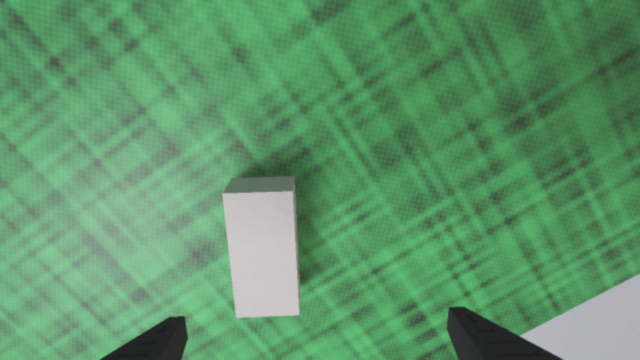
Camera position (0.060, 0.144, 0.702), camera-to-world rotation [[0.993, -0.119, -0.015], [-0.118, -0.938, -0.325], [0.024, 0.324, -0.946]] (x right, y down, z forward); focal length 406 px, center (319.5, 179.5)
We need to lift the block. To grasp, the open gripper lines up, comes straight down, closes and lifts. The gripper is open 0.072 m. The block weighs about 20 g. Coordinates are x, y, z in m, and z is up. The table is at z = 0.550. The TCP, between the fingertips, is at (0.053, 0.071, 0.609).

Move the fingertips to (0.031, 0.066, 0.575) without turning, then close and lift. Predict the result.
The fingers miss it, and close on air.

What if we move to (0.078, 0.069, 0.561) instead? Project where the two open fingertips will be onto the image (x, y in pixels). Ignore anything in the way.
(286, 241) and (471, 235)
